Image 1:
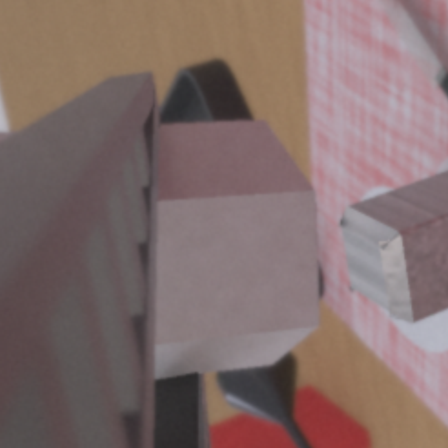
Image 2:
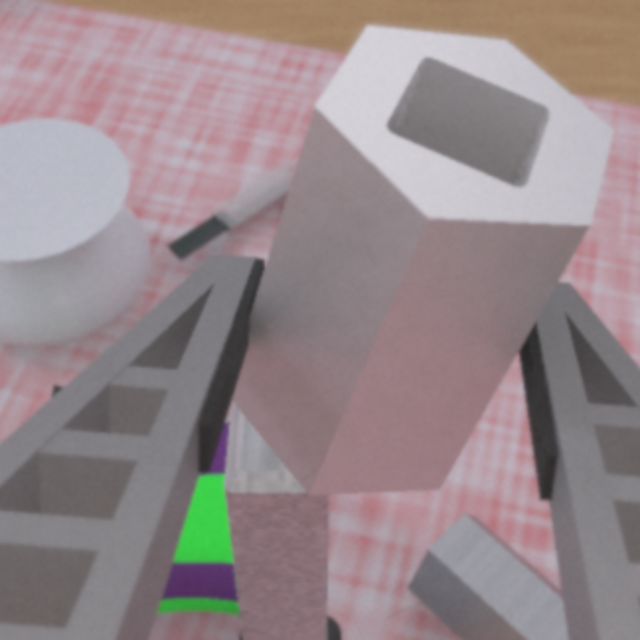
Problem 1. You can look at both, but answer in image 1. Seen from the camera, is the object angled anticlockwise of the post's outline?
No

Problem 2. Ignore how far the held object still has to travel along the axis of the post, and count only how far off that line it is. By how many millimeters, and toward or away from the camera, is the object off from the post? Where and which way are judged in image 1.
5.9 mm toward the camera.

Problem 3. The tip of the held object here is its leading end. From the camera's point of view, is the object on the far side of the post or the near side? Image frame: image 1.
The near side

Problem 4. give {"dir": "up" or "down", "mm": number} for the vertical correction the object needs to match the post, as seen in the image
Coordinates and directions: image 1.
{"dir": "down", "mm": 6.9}

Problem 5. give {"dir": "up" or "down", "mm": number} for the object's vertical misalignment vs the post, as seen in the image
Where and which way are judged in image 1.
{"dir": "up", "mm": 6.9}

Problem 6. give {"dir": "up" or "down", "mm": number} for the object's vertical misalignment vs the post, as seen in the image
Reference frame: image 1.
{"dir": "up", "mm": 6.9}

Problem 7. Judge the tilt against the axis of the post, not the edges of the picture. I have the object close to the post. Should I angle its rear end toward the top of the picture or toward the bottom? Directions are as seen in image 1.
Bottom
